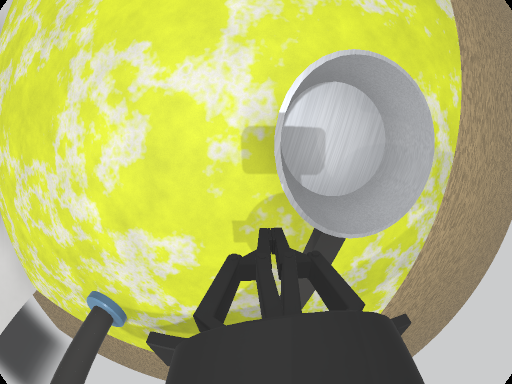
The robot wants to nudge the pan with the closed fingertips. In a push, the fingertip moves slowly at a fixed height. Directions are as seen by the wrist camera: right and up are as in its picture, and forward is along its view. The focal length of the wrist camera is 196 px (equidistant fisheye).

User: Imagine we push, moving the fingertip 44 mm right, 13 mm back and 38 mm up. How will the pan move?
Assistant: It slides along with almost no turn.
